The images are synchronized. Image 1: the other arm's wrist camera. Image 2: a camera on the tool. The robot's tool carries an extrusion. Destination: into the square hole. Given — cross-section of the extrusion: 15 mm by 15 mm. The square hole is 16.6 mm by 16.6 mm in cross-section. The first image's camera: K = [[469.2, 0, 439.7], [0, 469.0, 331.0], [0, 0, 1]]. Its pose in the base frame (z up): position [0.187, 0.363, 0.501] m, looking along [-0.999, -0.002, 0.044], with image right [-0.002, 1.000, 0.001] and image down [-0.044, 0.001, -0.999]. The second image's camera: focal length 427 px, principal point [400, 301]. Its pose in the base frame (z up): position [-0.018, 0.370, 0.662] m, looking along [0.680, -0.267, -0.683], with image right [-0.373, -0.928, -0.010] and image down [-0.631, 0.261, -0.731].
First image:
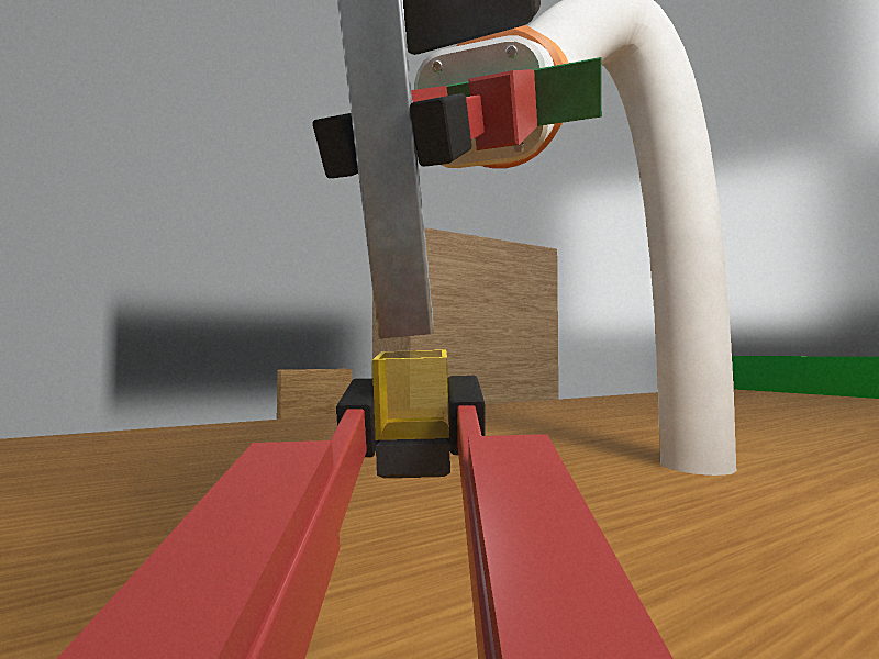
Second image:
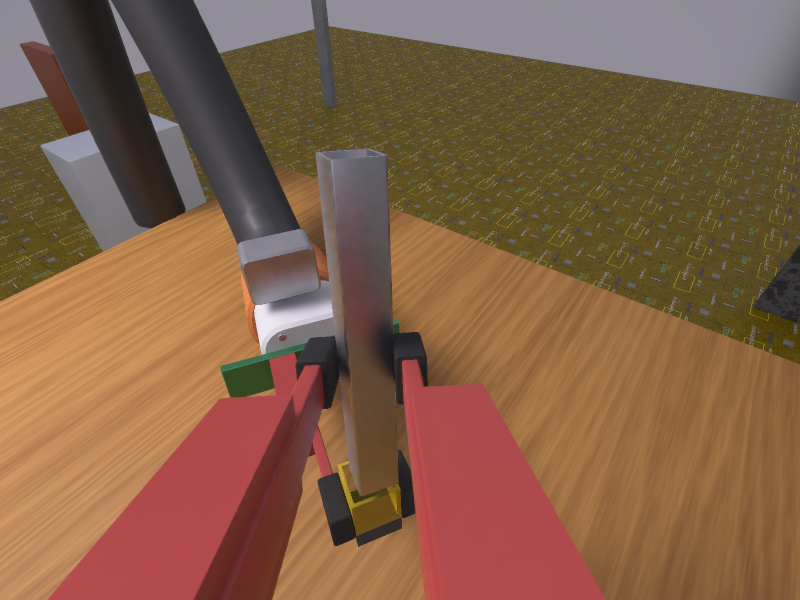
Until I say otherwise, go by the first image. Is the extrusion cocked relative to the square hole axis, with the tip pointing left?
no
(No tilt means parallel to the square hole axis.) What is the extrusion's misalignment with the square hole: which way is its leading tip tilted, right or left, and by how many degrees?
Right, 4.1 degrees
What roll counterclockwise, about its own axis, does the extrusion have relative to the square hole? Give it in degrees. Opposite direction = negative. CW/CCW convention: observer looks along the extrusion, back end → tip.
0.3
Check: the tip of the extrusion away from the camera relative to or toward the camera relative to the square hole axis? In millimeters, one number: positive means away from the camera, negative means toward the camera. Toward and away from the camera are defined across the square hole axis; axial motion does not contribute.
4
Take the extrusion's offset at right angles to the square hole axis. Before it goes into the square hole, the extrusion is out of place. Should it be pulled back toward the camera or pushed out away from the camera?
Pulled back
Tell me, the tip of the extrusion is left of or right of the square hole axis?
left
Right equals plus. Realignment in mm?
1 mm
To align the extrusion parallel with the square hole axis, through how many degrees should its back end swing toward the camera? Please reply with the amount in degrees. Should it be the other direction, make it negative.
-8.6
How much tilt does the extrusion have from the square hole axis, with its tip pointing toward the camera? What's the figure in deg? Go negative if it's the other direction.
-8.6
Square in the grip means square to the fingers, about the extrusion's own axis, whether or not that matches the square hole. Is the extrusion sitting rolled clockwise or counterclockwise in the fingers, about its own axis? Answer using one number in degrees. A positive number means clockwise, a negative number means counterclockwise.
-19.1
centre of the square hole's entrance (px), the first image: [411, 354]
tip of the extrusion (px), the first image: [407, 330]
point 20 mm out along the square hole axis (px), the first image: [409, 281]
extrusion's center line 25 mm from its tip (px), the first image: [397, 241]
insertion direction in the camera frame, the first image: [0.03, 1.00, 0.07]
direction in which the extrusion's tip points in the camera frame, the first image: [0.09, 0.97, 0.22]
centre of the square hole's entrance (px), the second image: [368, 476]
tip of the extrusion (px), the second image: [373, 474]
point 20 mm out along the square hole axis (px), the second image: [364, 445]
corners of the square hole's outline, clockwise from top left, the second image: [341, 466], [381, 452], [395, 487], [353, 503]
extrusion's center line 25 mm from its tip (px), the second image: [369, 423]
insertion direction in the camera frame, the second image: [0.02, 0.80, 0.60]
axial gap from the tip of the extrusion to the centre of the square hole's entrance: 6 mm
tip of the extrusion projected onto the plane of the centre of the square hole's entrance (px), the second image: [374, 483]
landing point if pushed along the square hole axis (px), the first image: [408, 353]
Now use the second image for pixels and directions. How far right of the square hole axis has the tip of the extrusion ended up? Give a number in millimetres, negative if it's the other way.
2
